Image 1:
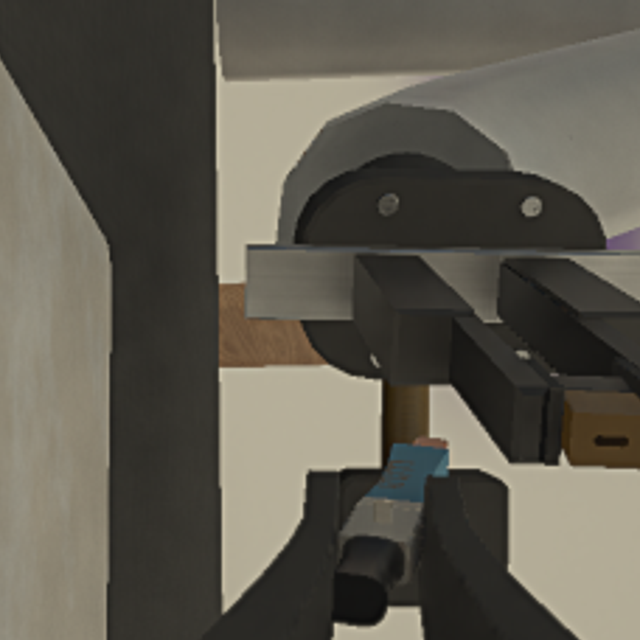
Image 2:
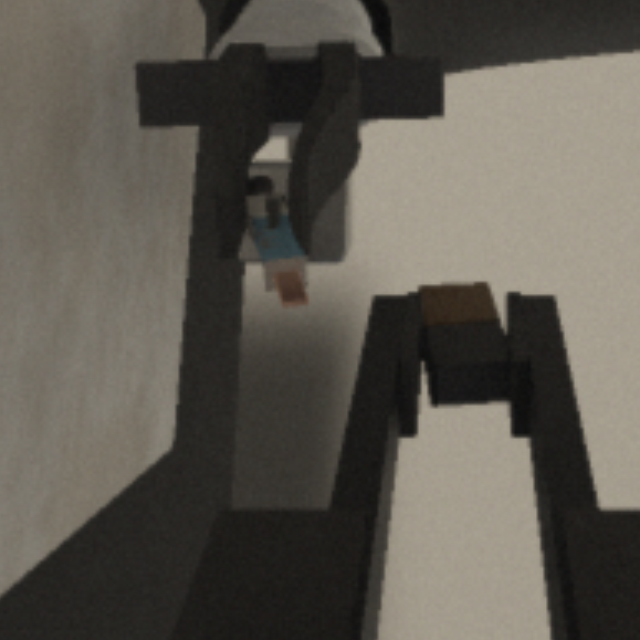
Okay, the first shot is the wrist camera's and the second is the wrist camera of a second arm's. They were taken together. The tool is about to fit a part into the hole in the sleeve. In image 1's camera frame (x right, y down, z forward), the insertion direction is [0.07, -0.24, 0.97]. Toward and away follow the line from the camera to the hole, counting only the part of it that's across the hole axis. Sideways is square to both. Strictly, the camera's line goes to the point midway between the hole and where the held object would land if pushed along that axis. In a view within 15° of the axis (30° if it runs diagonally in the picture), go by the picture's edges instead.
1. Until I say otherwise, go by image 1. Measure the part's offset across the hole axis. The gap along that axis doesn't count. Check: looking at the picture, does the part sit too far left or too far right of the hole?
Too far left

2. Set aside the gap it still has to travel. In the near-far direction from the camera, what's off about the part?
It's too near the camera.

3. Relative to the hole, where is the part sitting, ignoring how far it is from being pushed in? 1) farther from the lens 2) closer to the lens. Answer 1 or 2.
2

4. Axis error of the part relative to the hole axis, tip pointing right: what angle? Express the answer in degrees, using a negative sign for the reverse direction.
10

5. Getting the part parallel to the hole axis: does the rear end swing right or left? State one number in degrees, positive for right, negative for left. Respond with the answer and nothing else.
10

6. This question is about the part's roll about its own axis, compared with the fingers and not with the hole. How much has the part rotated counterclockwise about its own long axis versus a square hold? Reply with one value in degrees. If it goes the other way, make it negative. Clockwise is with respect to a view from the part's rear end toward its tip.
0
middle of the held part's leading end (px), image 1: [432, 441]
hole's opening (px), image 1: [611, 441]
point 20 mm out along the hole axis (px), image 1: [638, 484]
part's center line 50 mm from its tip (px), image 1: [369, 566]
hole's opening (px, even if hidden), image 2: [454, 306]
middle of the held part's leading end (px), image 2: [295, 303]
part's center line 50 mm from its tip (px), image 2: [262, 202]
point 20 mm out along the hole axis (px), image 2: [442, 258]
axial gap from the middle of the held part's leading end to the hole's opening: 4.7 mm
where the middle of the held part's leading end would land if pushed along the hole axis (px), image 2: [293, 316]
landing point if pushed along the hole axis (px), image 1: [430, 432]
